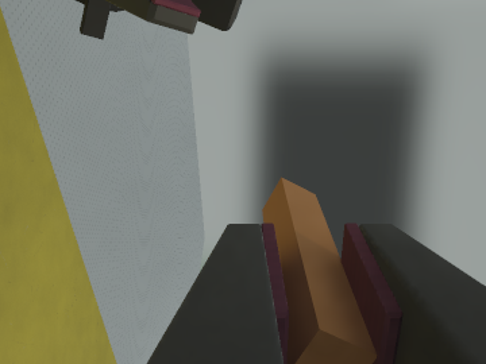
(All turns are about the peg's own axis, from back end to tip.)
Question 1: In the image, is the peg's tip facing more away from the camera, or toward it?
away
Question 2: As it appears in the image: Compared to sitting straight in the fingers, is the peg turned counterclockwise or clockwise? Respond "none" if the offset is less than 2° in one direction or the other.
clockwise
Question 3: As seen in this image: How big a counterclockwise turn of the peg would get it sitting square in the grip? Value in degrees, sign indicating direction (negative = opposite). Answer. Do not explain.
28
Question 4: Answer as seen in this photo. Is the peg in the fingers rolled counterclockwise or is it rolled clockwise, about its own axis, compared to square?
clockwise
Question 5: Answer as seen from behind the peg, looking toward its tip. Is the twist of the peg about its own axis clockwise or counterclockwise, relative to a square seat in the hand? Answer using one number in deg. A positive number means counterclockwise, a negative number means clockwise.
-28
